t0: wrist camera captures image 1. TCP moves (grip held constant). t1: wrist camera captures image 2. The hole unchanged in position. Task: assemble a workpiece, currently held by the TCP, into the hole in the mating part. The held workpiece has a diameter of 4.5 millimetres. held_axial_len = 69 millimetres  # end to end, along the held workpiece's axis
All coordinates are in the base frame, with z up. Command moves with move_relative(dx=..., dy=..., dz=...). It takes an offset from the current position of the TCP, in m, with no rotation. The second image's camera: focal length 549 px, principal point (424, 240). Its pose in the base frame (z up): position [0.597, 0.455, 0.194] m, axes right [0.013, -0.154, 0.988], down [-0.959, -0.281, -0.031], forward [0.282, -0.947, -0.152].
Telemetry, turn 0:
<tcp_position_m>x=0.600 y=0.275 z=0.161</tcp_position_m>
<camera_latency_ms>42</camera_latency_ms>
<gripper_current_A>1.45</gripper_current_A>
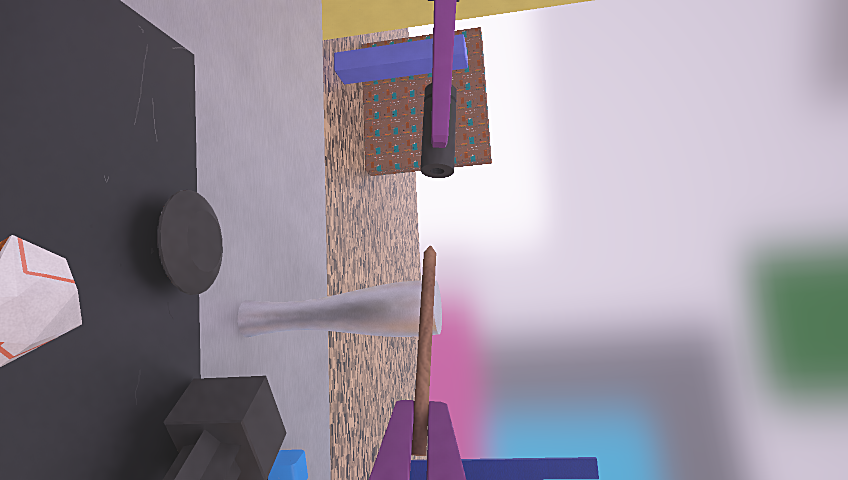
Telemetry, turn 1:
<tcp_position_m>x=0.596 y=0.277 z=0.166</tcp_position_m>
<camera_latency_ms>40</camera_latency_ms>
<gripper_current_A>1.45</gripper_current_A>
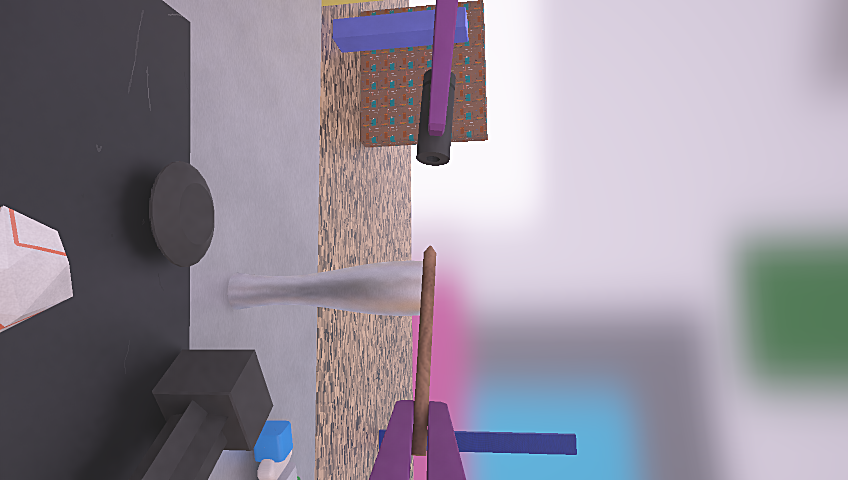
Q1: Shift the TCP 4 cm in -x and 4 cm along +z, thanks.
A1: move_relative(dx=-0.040, dy=0.000, dz=0.040)
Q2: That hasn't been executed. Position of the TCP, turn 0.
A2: x=0.600 y=0.275 z=0.161
